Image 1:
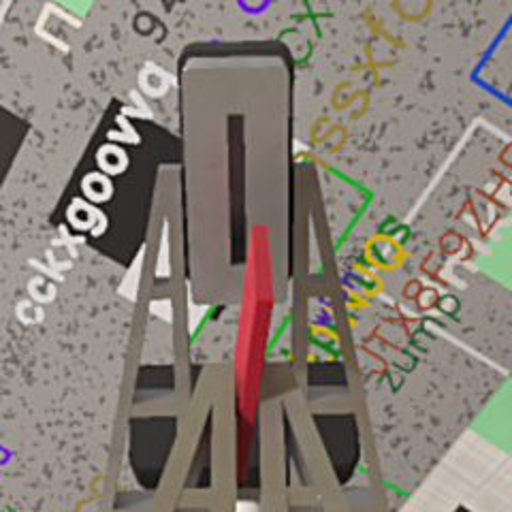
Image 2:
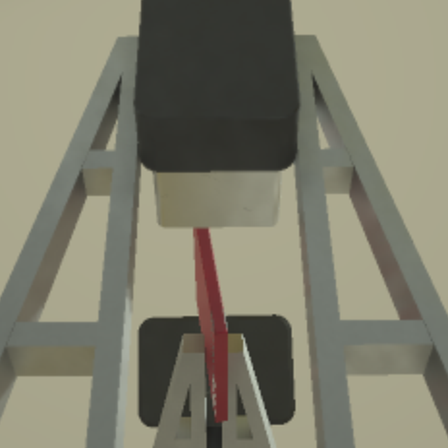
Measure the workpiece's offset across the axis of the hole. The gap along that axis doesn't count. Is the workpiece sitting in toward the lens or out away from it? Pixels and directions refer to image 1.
out

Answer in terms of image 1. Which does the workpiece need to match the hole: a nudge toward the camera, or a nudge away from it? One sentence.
It needs a nudge toward the camera.

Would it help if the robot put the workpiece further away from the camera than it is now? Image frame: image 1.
No

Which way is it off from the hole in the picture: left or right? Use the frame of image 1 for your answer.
Right

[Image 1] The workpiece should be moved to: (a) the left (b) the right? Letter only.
a

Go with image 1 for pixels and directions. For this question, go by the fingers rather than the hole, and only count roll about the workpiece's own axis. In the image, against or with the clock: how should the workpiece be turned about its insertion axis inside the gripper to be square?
against the clock

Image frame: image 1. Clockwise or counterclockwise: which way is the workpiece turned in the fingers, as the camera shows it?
clockwise

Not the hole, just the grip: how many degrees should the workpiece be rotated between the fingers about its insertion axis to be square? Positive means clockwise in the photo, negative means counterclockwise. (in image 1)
-9°

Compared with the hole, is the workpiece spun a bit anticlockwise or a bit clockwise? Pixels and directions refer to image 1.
clockwise

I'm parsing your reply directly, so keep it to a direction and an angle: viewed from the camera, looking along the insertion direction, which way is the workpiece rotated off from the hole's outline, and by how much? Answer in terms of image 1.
clockwise 9°
